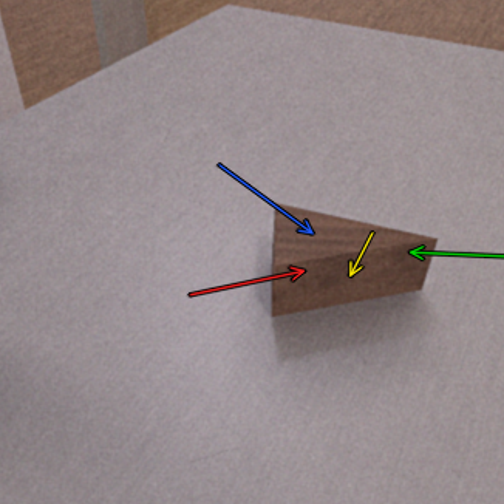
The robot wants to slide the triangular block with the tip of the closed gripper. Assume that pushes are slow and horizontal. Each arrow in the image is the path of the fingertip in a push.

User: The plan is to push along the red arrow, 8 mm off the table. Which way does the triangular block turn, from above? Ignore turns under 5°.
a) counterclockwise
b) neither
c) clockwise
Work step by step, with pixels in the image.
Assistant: The push goes from (190, 294) to (303, 271).
In the image, it goes mostly right.
The center of mass is at (325, 260). Projected to the push's height, it's at (323, 268).
The push's line passes through the center of mass.
Pushing right, through the center of mass, slides it with almost no turn.
Answer: b
